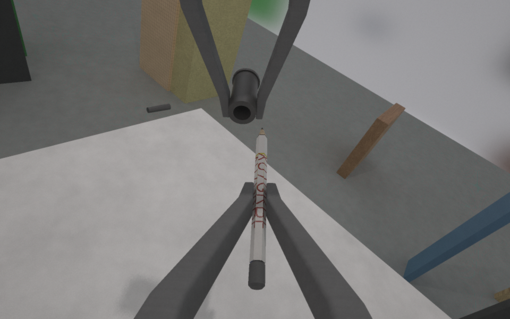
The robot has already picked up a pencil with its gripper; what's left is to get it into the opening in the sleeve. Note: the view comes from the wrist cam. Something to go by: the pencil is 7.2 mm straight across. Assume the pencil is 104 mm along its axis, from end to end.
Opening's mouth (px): (241, 113)
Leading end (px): (262, 128)
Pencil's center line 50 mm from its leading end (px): (260, 184)
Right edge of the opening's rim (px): (250, 113)
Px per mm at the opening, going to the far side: 1.1
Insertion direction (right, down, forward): [0.04, -0.72, 0.69]
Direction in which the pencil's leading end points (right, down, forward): [0.04, -0.72, 0.69]
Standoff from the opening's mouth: 16.1 mm
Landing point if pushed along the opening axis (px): (262, 114)

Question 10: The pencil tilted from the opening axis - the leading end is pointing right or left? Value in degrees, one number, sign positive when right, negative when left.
0
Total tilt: 0 degrees
